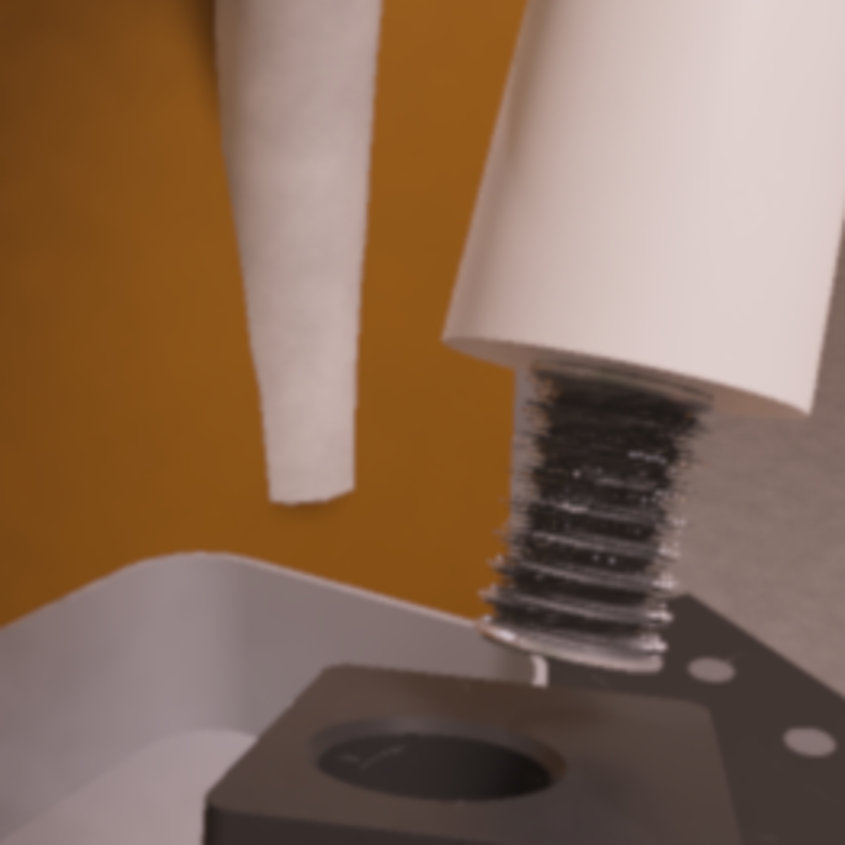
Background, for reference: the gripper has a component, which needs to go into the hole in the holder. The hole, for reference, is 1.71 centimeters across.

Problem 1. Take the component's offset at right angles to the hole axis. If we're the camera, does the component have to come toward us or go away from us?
toward us

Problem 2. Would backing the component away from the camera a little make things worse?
Yes

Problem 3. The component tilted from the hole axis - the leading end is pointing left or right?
left

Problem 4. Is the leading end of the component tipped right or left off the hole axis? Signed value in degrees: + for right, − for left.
-7

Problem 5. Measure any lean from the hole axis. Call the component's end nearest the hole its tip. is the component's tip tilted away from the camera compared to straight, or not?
no

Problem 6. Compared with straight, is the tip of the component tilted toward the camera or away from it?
The tip is tilted 6° toward the camera.

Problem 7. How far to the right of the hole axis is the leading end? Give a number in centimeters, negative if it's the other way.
0.91

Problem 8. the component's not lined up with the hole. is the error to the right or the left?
to the right
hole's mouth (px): (436, 755)
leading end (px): (566, 651)
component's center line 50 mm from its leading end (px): (695, 41)
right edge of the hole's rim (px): (553, 766)
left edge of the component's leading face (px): (478, 633)
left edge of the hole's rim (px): (320, 744)
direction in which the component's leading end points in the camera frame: [-0.21, 0.98, 0.02]
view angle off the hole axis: 72°
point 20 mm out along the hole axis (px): (460, 483)
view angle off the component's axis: 83°
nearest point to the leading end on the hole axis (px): (443, 676)
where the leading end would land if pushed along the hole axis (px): (559, 722)
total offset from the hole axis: 1.46 cm
